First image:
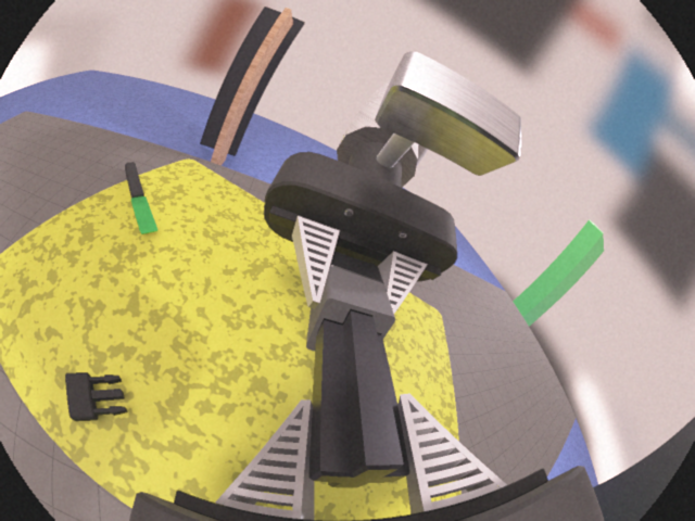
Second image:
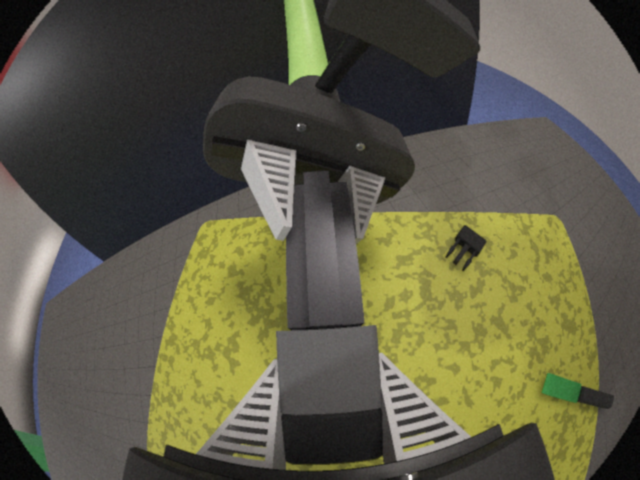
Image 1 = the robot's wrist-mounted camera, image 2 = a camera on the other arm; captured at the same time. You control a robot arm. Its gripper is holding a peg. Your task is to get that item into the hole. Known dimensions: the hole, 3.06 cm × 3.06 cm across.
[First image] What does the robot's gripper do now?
It's lined up and straight, so slide it straight in.
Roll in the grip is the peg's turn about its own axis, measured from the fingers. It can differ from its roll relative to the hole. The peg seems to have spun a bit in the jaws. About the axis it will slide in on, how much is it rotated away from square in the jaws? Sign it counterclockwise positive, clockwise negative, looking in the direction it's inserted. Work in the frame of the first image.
-25°
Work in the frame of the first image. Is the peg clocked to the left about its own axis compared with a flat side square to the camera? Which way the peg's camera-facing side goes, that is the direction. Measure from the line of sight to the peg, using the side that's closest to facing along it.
No
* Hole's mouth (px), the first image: (349,334)
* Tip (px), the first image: (349,335)
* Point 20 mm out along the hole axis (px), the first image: (351,365)
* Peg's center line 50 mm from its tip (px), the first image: (357,428)
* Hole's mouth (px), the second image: (326,329)
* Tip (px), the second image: (326,329)
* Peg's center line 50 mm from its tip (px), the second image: (319,221)
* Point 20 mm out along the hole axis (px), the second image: (323,283)
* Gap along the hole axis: 0.0 cm
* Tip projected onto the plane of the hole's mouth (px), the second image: (326,329)
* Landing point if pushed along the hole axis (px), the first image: (349,334)
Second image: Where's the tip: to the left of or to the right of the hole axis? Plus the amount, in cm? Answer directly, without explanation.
0.0 cm
